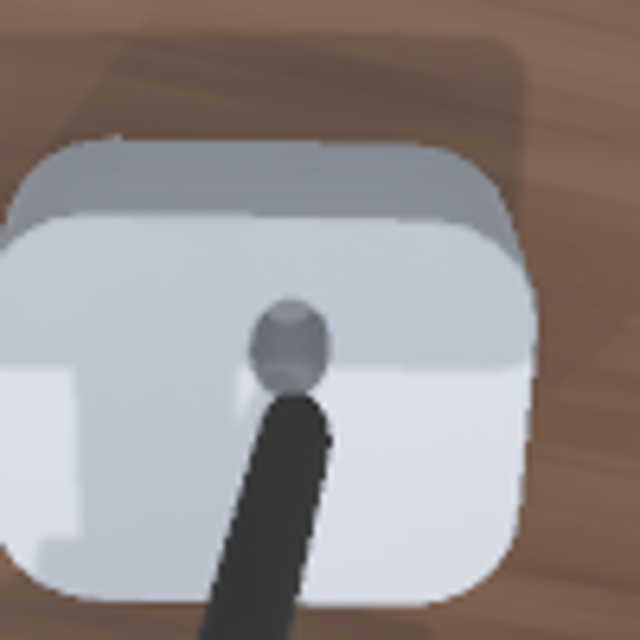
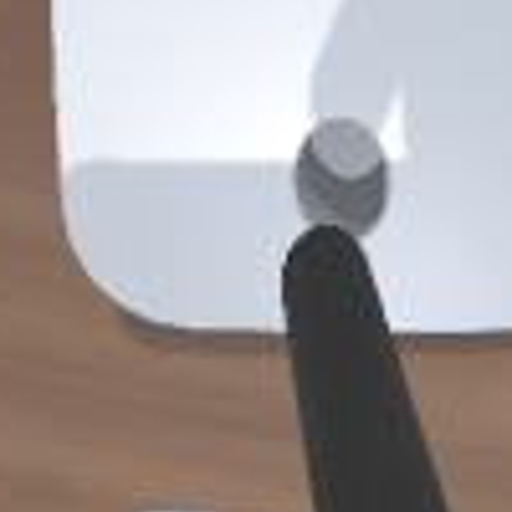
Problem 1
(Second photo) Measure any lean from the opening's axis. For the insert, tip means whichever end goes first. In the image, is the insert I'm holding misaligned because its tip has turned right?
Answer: No
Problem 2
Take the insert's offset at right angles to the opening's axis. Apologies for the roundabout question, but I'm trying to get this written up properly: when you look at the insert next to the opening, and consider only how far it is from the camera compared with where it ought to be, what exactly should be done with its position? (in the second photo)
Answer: Move it closer to the camera
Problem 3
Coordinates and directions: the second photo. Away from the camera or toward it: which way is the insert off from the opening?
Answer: away
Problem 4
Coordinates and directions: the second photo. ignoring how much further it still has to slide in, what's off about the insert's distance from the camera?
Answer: it's too far
